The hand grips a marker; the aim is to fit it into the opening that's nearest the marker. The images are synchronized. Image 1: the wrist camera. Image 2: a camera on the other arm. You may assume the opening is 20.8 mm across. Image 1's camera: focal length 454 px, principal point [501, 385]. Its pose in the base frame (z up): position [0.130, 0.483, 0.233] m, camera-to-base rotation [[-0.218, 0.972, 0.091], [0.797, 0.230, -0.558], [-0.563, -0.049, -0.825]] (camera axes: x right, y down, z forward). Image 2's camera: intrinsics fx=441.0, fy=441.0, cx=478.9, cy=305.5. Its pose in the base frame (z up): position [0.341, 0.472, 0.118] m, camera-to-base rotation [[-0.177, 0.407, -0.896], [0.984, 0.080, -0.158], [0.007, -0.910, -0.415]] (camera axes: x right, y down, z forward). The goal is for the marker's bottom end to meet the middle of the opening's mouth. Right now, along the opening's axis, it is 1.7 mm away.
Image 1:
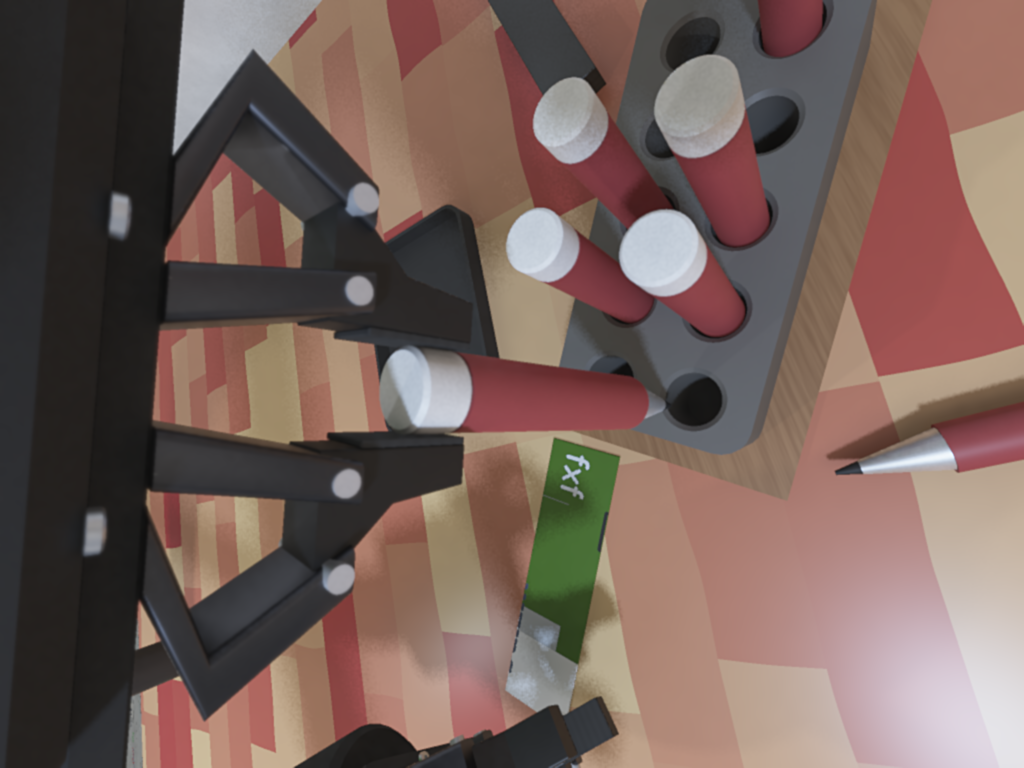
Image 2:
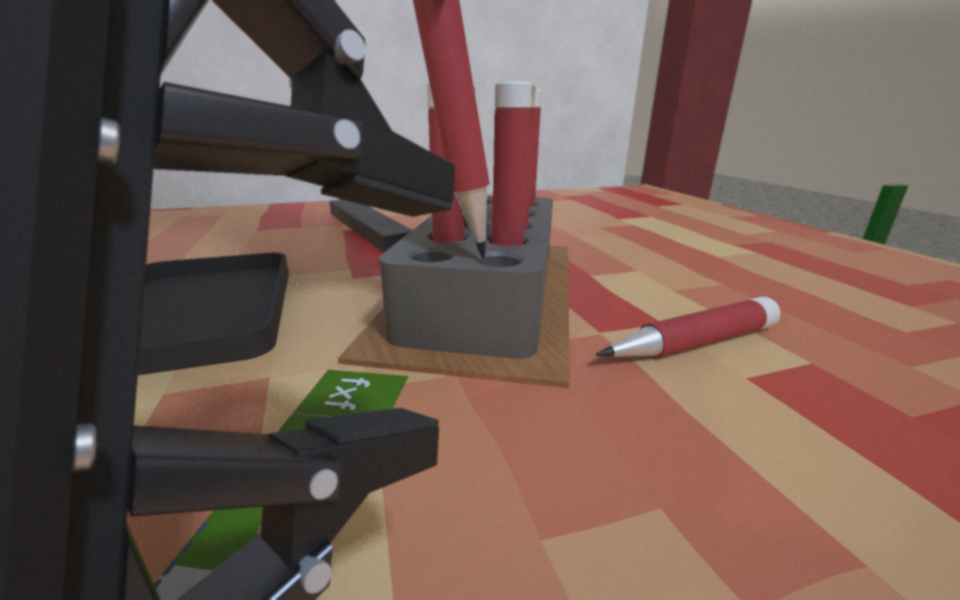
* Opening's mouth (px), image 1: [692, 399]
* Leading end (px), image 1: [668, 405]
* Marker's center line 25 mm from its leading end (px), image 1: [637, 403]
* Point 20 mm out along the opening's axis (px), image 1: [679, 397]
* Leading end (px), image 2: [483, 257]
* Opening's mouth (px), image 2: [499, 258]
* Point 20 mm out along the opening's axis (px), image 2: [500, 218]
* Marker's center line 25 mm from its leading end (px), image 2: [473, 206]
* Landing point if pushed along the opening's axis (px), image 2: [483, 260]
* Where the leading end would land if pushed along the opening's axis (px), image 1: [669, 405]

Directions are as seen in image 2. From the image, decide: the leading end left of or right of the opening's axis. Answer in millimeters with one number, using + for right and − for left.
-7.9

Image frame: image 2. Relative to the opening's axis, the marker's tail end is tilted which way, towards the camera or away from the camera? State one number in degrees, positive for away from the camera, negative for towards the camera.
0

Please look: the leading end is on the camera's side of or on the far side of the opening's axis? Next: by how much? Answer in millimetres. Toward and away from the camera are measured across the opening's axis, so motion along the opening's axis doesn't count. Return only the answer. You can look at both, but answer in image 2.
3.2 mm to the camera's side

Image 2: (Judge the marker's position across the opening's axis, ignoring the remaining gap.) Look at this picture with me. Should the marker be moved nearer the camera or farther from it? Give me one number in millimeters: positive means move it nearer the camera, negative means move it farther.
-3.2 mm
